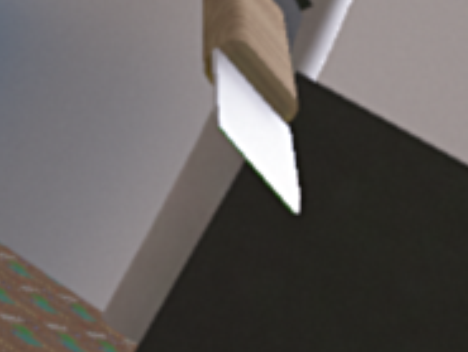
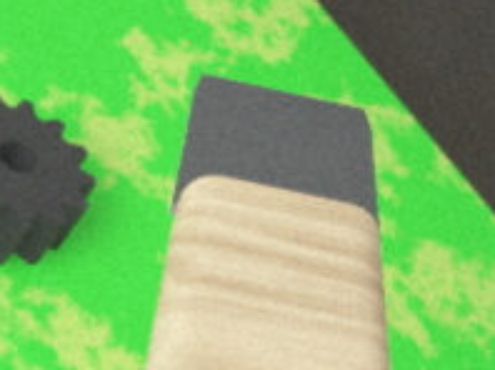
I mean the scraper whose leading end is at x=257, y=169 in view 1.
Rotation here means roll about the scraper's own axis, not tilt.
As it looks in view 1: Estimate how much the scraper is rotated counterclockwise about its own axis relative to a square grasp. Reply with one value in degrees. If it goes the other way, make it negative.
13

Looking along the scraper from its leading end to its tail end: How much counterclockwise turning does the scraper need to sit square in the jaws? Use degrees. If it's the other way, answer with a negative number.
-13
